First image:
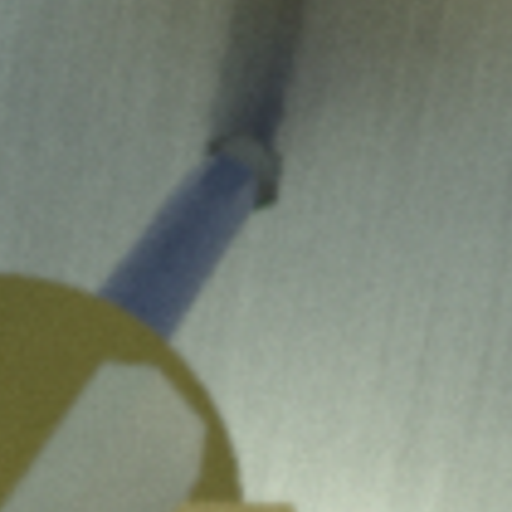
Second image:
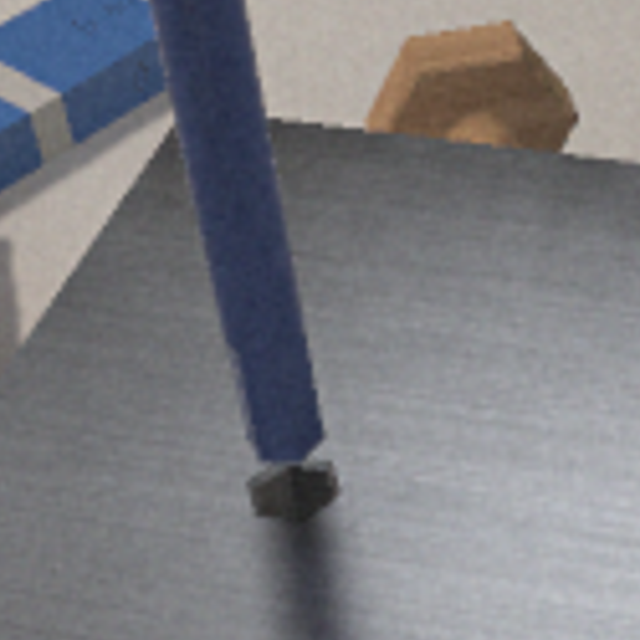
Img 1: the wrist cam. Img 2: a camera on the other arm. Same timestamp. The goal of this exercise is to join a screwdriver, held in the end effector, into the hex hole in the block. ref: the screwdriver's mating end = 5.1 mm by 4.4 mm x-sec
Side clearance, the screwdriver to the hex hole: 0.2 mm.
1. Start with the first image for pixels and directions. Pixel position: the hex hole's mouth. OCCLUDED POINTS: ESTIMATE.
(239, 174)
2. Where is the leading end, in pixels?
(223, 187)
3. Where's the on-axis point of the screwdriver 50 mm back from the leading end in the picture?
(61, 419)
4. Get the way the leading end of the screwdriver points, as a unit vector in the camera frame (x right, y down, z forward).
[-0.01, -0.17, 0.99]
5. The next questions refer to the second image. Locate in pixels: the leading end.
(286, 442)
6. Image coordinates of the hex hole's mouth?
(293, 488)
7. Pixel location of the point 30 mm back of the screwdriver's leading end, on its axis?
(208, 55)
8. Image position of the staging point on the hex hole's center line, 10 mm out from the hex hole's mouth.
(270, 376)
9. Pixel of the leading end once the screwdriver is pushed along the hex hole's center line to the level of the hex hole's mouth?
(295, 482)
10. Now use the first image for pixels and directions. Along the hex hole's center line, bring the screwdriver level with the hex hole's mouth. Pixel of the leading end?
(231, 174)
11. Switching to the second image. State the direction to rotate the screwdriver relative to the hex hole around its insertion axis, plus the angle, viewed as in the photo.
clockwise, 12°
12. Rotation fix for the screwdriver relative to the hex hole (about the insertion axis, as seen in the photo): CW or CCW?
CW
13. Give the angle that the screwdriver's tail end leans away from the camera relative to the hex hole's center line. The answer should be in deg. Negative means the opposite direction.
0
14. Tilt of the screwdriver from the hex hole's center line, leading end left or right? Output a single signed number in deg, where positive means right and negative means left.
0
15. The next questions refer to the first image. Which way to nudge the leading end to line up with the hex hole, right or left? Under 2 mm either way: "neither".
neither
